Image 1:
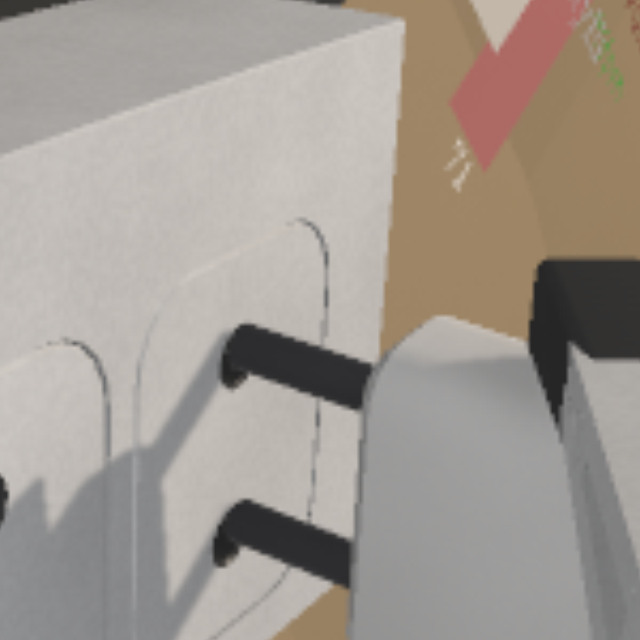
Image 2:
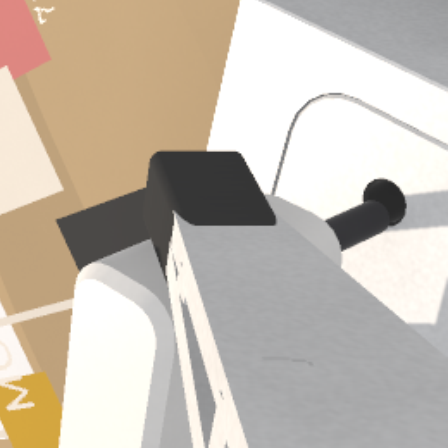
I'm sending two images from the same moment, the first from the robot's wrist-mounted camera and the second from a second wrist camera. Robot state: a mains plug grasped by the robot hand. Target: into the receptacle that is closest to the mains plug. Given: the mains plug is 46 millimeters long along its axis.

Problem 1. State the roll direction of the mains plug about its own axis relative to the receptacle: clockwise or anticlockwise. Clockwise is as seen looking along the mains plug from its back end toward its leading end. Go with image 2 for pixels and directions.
anticlockwise
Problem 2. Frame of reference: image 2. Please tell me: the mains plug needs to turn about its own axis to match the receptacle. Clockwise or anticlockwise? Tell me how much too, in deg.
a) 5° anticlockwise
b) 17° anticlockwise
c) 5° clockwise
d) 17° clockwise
c
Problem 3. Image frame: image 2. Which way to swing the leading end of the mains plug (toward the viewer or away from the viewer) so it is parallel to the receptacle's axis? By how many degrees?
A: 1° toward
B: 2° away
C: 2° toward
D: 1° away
C
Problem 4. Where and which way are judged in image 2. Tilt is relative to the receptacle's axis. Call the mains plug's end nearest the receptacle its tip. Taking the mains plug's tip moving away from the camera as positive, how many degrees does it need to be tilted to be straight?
-2°
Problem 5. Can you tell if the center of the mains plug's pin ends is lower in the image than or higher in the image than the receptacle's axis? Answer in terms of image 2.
lower
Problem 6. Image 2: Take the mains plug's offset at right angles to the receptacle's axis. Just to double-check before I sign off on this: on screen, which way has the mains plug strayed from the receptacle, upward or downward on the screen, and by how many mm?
Downward, 1.7 mm
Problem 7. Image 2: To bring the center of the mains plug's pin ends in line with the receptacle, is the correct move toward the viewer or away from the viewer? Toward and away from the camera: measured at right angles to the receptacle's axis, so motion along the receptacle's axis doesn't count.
toward
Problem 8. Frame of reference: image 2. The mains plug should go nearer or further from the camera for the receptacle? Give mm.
Nearer, 1.3 mm.
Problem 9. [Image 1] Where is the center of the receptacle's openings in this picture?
(234, 449)
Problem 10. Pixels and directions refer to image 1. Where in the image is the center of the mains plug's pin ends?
(235, 433)
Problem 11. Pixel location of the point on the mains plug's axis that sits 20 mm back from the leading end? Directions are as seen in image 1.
(423, 504)
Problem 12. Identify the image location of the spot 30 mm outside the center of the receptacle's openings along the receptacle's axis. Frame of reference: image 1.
(525, 546)
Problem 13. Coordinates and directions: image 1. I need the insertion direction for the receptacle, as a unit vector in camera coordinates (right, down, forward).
[-0.83, -0.29, 0.48]
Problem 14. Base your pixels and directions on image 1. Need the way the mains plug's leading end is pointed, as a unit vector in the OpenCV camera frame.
[-0.81, -0.33, 0.48]
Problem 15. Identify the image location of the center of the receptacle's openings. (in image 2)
(362, 263)
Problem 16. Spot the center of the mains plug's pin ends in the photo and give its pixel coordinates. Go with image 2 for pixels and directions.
(360, 279)
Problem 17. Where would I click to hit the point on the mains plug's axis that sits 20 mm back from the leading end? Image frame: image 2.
(259, 329)
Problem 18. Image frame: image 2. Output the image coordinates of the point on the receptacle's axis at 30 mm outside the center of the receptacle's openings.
(199, 341)
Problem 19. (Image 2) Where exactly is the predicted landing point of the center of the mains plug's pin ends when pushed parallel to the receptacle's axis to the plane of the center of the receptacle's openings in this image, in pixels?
(362, 278)
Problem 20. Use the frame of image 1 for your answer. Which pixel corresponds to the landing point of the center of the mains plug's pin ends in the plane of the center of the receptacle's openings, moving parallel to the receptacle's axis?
(231, 432)
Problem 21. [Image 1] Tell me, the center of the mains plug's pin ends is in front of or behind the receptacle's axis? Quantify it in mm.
1.6 mm in front
